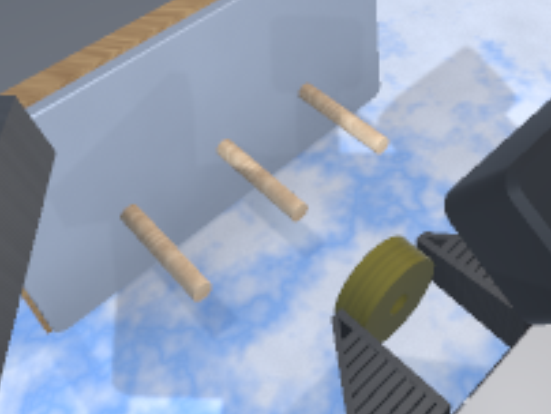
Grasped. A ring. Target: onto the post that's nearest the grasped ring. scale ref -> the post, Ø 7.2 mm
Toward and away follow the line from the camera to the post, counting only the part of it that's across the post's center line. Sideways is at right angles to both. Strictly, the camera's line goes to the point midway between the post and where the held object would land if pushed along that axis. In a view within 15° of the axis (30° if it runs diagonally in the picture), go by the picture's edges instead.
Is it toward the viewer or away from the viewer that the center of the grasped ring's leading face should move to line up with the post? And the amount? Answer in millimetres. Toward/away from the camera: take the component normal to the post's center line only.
Away, 0.3 mm
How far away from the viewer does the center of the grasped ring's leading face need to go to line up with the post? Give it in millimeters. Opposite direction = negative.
0.3
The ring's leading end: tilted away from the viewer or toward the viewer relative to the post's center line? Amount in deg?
Toward, 2 degrees
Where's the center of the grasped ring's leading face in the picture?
(371, 278)
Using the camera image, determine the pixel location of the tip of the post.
(300, 212)
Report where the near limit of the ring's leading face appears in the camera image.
(356, 265)
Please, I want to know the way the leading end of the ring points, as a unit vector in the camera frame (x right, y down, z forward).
[-0.71, -0.46, 0.54]
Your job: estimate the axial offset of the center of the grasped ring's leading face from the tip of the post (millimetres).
35.8 mm
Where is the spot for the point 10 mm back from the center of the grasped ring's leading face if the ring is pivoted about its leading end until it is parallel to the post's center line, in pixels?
(393, 298)
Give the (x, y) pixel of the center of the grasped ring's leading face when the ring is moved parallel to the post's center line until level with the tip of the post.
(297, 214)
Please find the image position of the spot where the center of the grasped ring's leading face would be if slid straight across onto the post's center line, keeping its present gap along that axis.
(373, 276)
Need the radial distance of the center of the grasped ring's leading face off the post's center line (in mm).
1.0 mm
